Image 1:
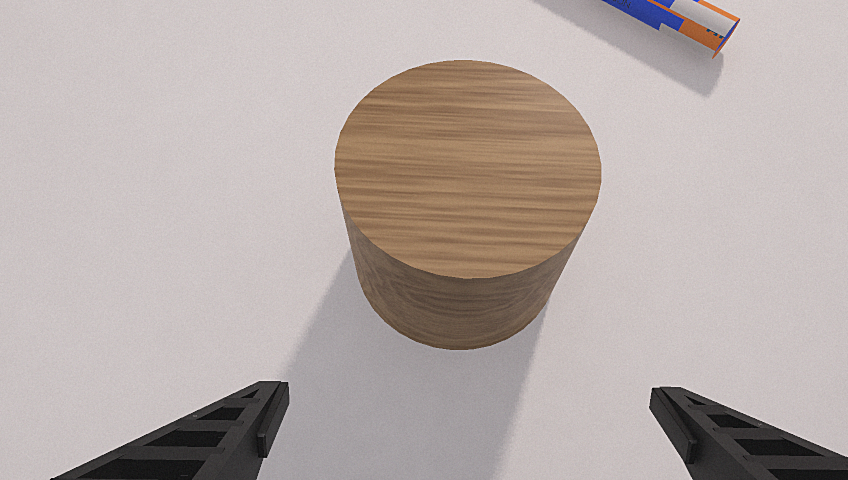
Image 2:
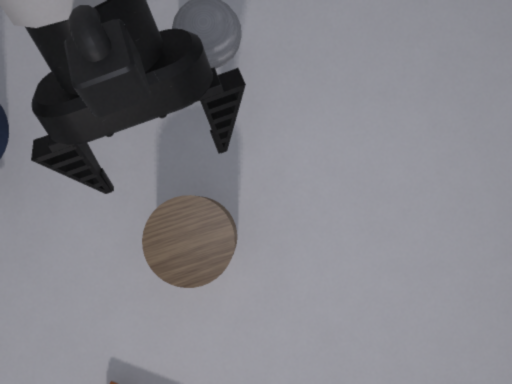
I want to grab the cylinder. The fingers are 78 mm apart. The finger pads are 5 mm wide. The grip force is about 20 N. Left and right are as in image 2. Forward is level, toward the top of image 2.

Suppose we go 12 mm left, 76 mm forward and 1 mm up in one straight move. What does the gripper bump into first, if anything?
The ball
